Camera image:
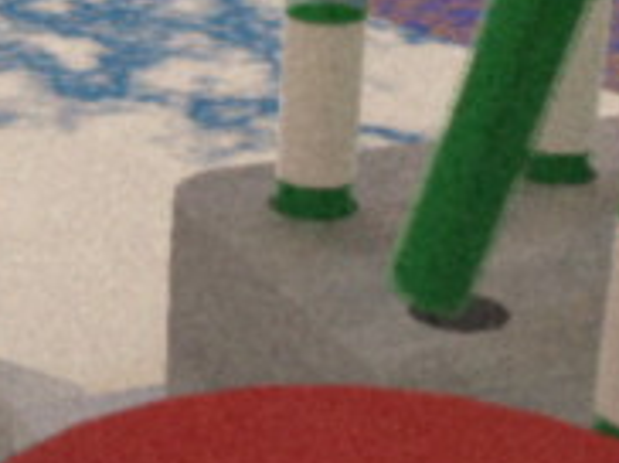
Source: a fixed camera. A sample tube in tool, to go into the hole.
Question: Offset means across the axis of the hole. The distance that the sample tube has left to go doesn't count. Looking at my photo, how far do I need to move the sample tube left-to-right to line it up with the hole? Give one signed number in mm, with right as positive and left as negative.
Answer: +3.4 mm

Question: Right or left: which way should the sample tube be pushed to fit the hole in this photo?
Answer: It should be pushed to the right.

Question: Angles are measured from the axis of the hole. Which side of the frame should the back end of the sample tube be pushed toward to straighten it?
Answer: Left

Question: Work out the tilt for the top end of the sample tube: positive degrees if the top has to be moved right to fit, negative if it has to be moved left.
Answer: -14°

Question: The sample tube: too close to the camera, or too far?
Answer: Too close

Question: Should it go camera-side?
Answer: No.

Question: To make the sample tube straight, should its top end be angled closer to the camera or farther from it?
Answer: It should be angled farther from the camera.
